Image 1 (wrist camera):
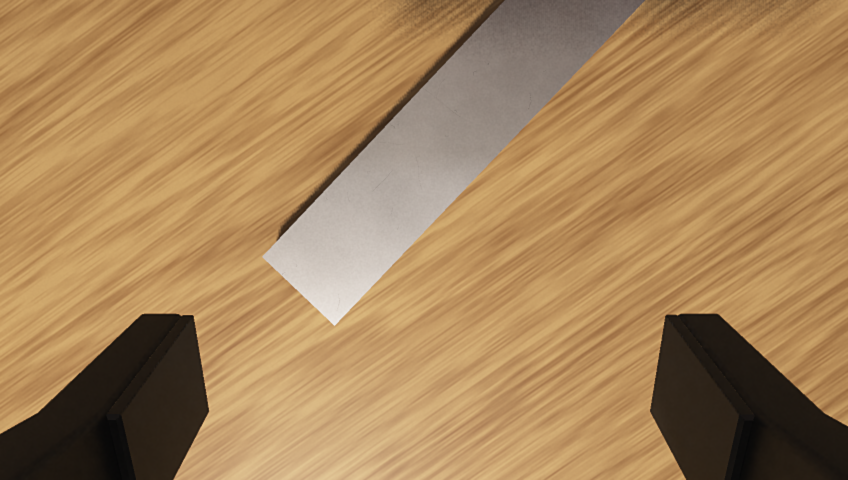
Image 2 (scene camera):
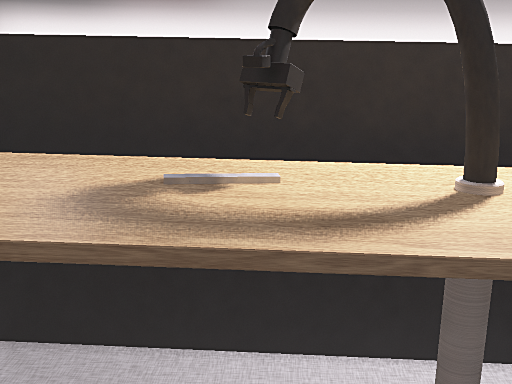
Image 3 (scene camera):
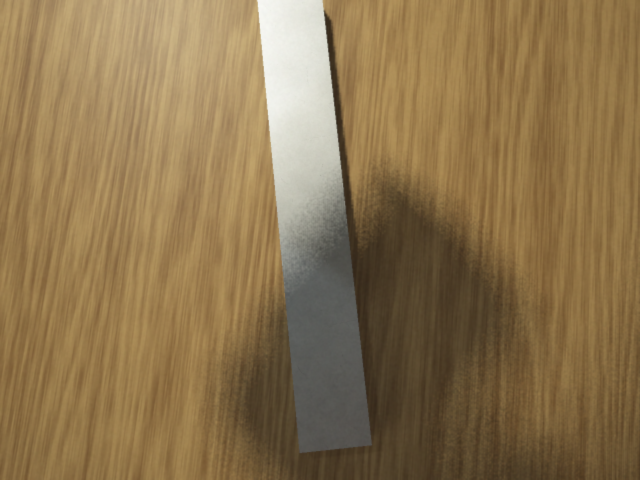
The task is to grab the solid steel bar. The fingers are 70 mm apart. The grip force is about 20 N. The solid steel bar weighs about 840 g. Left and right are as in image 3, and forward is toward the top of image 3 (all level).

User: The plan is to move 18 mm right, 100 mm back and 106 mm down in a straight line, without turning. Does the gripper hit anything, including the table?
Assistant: No
